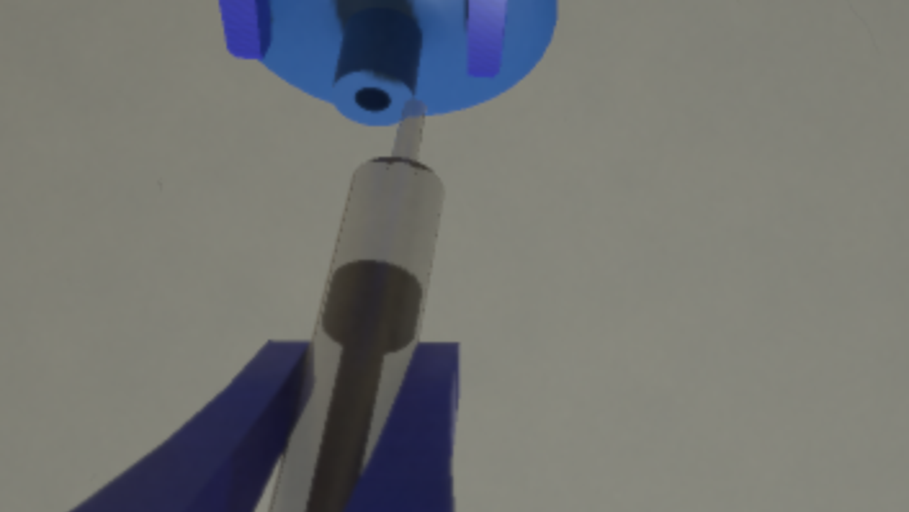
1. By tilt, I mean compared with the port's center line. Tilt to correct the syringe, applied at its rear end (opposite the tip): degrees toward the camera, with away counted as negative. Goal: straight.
-2.4°

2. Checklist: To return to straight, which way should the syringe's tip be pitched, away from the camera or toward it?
The tip should be pitched 2.4° toward the camera.

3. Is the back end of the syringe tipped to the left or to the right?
left

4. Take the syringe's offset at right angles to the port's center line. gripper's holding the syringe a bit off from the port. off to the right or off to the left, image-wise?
to the right

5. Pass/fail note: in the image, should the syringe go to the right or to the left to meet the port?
To the left

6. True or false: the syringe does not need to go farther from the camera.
False

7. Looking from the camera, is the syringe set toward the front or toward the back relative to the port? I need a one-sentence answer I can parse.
It is set toward the front.

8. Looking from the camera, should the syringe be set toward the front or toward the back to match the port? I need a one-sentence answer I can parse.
It should be set toward the back.
